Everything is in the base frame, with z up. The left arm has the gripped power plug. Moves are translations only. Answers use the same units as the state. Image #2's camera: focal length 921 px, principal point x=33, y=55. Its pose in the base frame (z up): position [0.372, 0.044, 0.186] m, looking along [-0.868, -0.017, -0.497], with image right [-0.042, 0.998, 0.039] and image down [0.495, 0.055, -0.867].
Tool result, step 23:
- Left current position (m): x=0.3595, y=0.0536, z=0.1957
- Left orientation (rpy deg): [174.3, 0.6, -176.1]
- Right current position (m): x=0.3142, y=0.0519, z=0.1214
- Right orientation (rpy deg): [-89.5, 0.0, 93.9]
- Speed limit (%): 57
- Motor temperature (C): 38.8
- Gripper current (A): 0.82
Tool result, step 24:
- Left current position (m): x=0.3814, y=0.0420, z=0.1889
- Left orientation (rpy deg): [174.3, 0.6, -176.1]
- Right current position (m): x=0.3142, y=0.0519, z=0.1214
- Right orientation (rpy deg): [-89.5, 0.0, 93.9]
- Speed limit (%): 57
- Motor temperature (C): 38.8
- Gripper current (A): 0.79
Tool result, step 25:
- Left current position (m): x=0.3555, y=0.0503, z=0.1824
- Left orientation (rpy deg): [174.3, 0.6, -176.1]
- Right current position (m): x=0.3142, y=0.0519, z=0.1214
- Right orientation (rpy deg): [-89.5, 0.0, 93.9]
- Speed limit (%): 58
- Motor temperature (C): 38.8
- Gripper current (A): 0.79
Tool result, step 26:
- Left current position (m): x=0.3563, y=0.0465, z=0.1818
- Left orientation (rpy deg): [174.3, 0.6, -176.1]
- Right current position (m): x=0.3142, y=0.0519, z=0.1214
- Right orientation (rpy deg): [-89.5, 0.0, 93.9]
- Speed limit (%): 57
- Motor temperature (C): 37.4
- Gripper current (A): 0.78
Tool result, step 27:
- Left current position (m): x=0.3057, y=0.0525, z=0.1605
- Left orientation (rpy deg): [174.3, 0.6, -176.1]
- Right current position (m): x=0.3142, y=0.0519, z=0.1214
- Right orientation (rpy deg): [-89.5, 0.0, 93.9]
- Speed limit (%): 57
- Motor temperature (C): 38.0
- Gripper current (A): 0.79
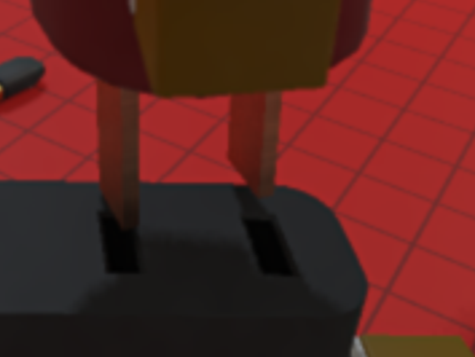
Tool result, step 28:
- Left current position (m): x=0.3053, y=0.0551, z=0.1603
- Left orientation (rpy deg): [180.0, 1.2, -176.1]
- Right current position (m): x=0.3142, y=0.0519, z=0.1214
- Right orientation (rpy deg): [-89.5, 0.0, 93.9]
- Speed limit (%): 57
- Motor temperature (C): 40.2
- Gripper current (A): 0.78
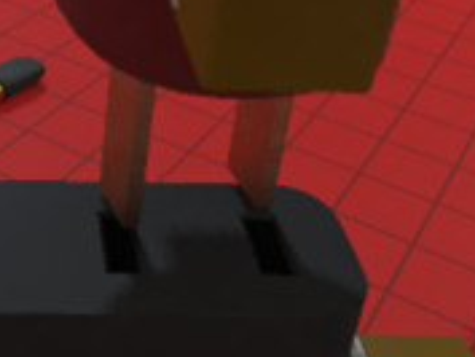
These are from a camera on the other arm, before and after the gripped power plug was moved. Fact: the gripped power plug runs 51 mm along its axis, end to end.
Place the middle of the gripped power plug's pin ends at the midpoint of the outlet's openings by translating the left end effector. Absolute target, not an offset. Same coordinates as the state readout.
x=0.3109, y=0.0554, z=0.1601

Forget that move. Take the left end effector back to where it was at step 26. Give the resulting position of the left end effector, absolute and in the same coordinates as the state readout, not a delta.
x=0.3563, y=0.0465, z=0.1818
